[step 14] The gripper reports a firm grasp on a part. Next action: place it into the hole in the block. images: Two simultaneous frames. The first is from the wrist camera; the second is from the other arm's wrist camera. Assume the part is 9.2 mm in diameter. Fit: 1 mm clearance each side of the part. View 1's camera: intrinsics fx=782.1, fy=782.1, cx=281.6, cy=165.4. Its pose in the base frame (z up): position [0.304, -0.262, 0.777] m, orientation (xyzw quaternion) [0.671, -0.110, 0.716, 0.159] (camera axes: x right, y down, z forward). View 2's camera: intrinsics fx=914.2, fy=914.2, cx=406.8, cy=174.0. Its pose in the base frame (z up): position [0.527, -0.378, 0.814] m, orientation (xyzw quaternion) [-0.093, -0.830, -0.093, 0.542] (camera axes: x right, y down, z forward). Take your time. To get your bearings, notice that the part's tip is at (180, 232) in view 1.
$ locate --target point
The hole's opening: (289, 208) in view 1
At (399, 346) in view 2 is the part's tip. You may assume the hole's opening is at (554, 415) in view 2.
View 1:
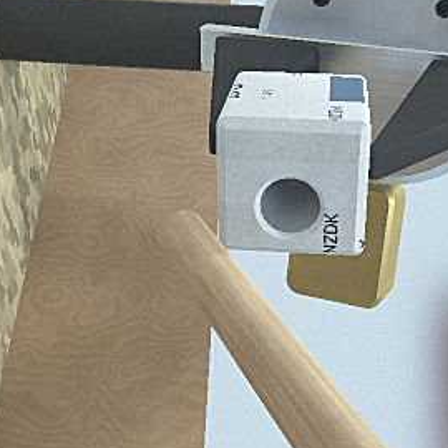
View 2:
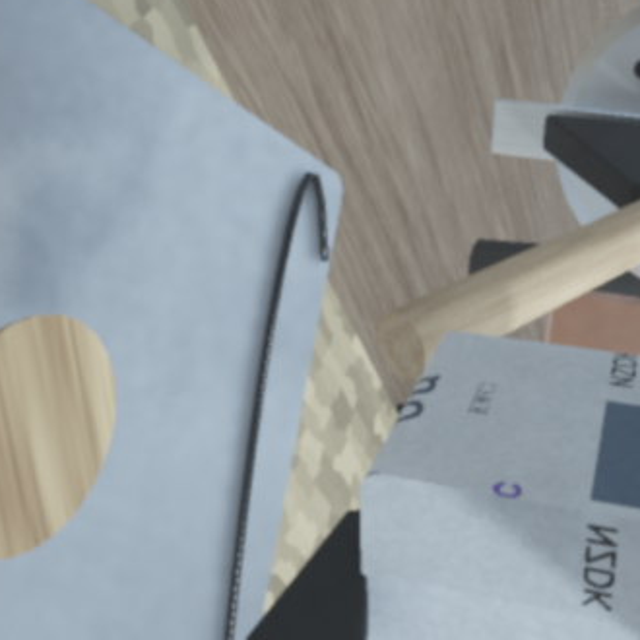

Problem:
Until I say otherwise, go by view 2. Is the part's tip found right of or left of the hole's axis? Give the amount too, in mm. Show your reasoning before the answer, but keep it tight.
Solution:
Tip at (399, 346), hole at (554, 415)
Gap along the axis ≈ 2.4 mm
Pushed straight in, it lands at (393, 356)
Its miss has a component of 171.1 px left
Scale that way ≈ 8.45 px/mm
Offset = 171.1 / 8.45 = 20.2 mm
Answer: 20.2 mm left
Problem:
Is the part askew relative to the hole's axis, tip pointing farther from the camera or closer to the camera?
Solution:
farther
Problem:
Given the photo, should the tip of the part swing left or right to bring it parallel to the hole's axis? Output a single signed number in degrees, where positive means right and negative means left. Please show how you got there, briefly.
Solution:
Tip at (399, 346)
50 mm back along its center line: (627, 237)
If it were straight, that would be at (483, 216)
The difference has a component of 139.5 px right
At about 6.06 px/mm, that's 139.5 / 6.06 = 23.0 mm
Its rear end leans asin(23.0 / 50) = 27° that way, so its tip points left
Answer: +27
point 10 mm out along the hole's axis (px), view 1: (286, 234)
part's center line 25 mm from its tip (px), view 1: (232, 304)
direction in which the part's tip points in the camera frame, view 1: [-0.43, -0.38, 0.82]
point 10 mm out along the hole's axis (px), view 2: (565, 374)
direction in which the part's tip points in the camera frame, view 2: [-0.72, 0.23, -0.65]
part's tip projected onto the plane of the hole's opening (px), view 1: (182, 226)
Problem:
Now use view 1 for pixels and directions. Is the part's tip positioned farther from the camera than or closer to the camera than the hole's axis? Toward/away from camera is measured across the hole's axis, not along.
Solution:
farther
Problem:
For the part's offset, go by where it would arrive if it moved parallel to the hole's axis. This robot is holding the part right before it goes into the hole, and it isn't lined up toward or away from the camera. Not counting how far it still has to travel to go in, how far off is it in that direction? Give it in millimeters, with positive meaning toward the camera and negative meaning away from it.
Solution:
-9.4 mm
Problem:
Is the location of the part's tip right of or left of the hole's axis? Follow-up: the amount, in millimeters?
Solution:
18.0 mm left
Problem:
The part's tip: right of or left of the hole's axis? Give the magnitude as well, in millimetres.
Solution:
18.0 mm left
